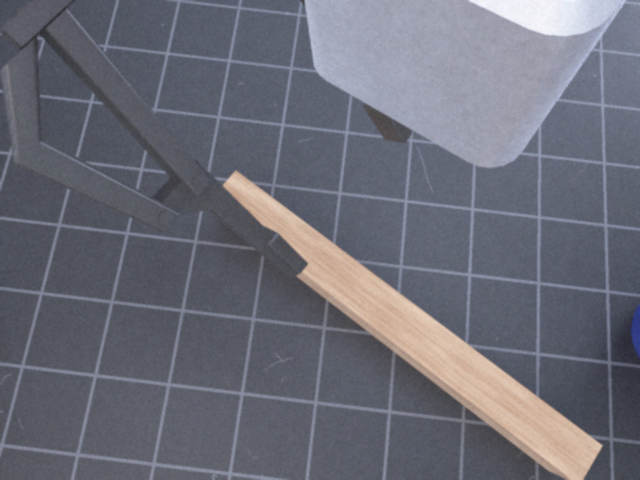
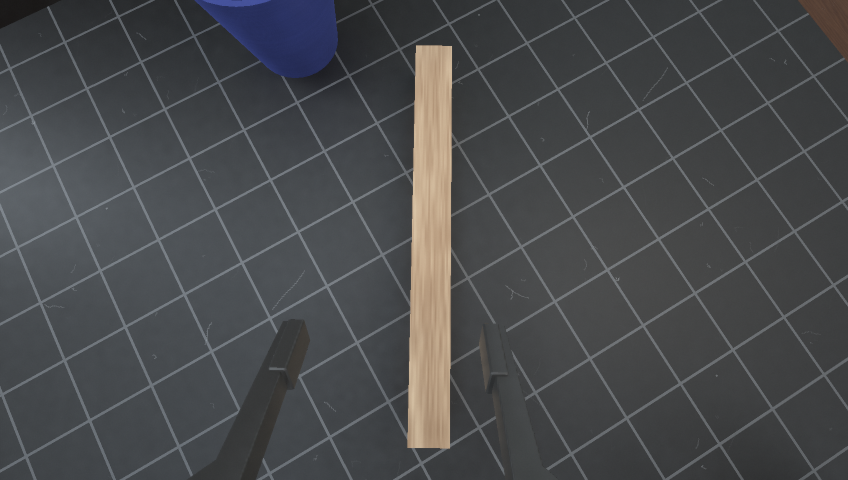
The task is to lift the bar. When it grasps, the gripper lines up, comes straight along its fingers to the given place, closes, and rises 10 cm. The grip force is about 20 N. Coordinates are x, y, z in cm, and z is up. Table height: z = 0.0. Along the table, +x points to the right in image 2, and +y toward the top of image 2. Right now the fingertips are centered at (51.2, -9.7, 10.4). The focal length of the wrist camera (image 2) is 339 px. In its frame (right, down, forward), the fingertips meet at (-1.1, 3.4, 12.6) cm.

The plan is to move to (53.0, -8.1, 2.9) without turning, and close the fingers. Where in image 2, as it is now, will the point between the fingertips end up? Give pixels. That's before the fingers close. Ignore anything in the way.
(434, 287)

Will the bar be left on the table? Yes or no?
No

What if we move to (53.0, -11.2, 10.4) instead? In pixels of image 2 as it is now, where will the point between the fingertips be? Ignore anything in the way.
(442, 374)

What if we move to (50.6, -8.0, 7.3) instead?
(387, 285)

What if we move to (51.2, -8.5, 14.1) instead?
(383, 304)

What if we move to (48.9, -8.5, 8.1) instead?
(347, 297)

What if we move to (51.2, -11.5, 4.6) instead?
(402, 352)

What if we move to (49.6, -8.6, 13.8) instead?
(326, 306)

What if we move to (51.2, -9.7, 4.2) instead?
(403, 316)
